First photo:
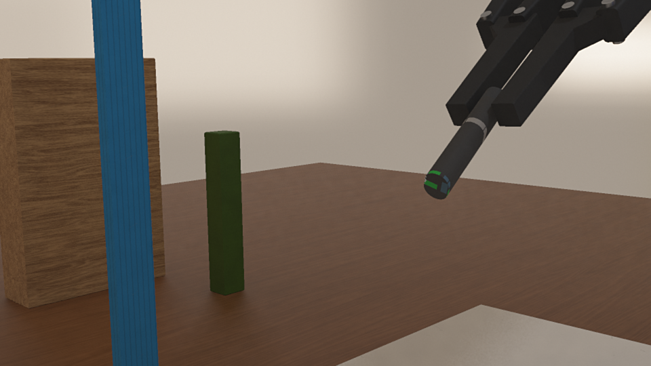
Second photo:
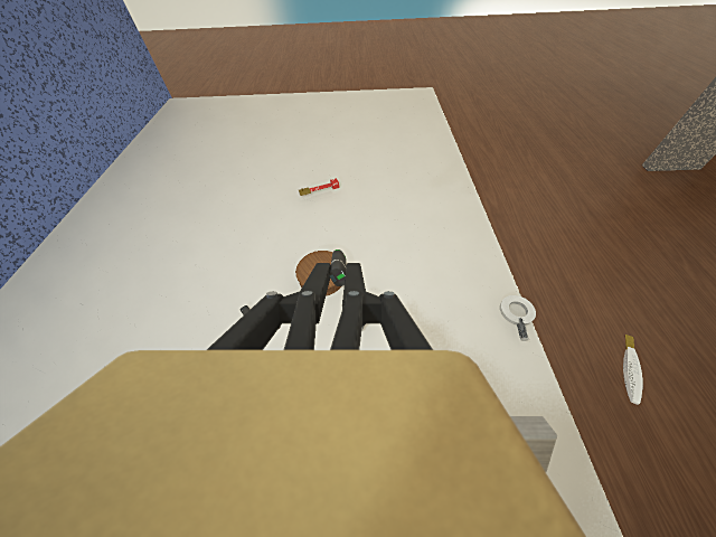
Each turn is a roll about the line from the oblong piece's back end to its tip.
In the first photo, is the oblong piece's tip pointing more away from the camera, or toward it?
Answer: Toward
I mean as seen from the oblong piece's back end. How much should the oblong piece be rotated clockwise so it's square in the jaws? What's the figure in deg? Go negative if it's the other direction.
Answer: 30
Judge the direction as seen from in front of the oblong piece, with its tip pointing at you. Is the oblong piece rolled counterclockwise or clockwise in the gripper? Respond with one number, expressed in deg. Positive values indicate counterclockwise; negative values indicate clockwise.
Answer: -30
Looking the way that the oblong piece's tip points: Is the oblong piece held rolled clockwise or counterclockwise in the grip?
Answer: Counterclockwise
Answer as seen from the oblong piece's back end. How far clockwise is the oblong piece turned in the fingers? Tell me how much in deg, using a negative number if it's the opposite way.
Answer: -30
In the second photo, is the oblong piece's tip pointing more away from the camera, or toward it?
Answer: Away
